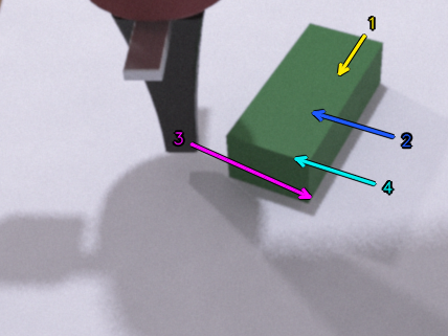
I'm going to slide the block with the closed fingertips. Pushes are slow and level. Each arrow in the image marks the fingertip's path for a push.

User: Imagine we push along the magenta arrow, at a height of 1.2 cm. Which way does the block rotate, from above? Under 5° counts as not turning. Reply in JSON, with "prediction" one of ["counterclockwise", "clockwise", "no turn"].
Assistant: {"prediction": "counterclockwise"}
